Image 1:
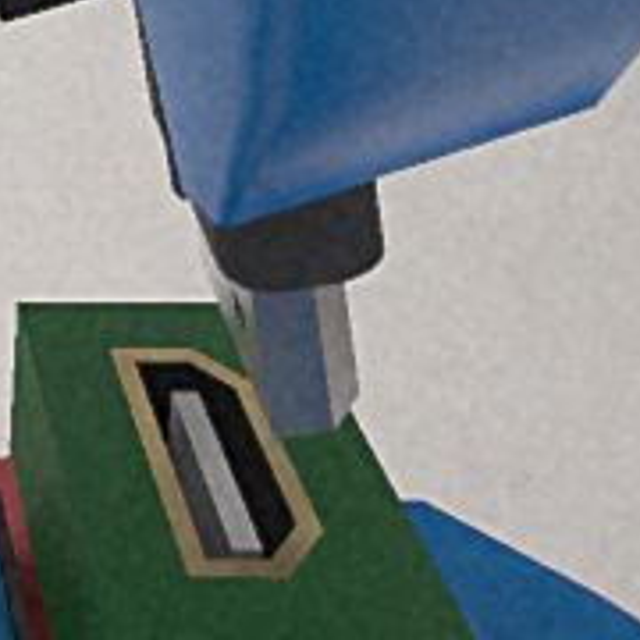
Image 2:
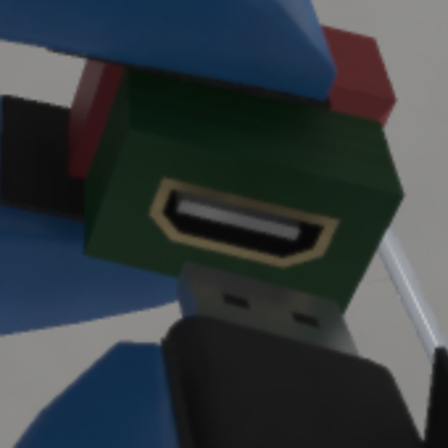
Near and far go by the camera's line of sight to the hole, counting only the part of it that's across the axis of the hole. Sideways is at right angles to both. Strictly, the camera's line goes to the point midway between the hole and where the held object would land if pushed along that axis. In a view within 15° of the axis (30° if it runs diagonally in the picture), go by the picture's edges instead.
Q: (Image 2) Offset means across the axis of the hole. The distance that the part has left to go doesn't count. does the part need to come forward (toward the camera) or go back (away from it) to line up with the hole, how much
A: forward, 3.7 mm
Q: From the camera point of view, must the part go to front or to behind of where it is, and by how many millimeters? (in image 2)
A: To front, 3.7 mm
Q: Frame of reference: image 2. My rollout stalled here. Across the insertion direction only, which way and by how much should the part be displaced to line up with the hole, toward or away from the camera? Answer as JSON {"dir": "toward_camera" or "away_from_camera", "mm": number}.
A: {"dir": "toward_camera", "mm": 3.7}
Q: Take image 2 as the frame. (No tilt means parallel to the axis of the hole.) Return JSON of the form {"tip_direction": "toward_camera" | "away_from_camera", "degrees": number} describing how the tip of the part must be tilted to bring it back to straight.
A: {"tip_direction": "toward_camera", "degrees": 11}
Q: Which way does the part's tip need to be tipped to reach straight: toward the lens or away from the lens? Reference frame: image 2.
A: Toward the lens, by 11°.
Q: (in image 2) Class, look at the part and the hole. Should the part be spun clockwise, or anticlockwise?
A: anticlockwise
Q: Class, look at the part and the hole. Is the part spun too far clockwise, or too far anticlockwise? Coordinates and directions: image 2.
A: clockwise
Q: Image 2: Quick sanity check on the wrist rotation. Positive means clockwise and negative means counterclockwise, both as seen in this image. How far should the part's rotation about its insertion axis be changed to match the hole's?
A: -2°
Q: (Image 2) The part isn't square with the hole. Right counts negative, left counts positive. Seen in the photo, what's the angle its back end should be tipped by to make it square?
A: 6°
